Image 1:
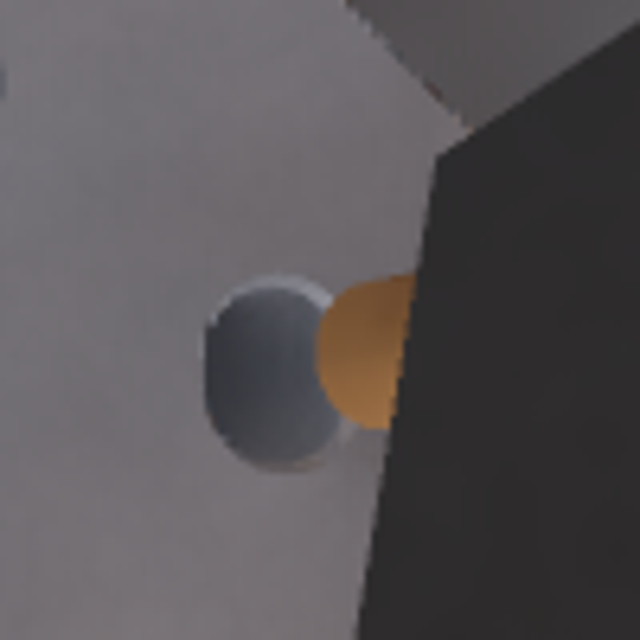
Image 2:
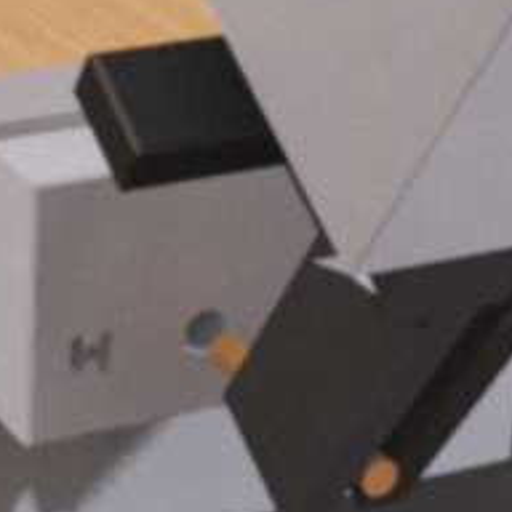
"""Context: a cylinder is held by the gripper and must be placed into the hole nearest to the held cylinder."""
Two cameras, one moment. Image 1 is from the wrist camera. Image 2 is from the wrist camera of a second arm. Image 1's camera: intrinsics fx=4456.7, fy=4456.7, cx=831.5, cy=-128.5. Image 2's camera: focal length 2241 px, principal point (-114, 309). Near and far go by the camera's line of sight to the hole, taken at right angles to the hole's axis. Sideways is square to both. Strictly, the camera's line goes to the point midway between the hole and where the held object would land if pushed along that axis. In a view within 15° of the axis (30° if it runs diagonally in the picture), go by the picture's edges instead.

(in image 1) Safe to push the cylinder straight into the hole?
Yes. It's lined up and straight, so slide it straight in.
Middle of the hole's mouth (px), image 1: (283, 373)
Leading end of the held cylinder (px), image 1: (376, 355)
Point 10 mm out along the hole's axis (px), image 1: (475, 339)
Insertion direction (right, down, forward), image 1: [-0.66, 0.18, 0.73]
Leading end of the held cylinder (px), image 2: (225, 349)
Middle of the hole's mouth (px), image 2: (206, 332)
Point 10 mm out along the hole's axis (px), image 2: (246, 365)
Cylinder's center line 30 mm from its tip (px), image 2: (357, 459)
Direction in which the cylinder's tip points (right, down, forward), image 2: [-0.37, -0.40, 0.84]
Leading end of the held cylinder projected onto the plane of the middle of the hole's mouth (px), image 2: (206, 332)
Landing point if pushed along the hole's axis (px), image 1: (284, 372)
